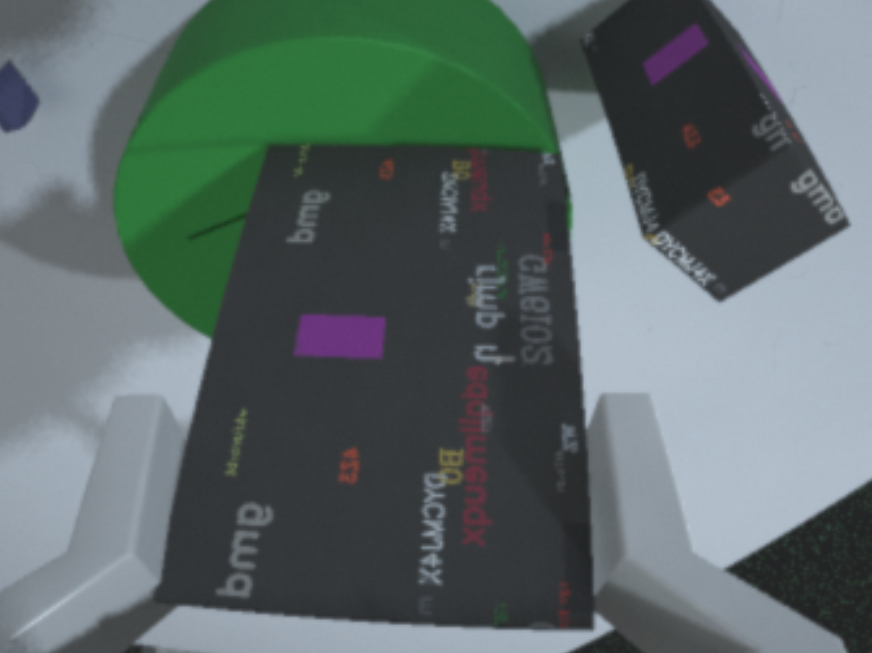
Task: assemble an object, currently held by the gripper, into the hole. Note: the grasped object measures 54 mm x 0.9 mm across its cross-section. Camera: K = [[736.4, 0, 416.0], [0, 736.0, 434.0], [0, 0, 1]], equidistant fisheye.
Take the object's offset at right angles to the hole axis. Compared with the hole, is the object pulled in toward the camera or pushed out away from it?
Pulled in
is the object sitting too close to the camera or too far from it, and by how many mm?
too close to the camera, 17 mm
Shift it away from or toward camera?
Away
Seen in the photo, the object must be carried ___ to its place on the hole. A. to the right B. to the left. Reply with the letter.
B
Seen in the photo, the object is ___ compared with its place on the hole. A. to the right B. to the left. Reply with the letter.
A
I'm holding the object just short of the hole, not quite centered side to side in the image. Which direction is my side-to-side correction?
Leftward.
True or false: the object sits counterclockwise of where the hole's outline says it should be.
False.
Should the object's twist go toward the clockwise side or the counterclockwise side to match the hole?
counterclockwise
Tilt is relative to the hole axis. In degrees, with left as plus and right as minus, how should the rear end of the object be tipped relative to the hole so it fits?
-3°
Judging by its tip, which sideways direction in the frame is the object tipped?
Right
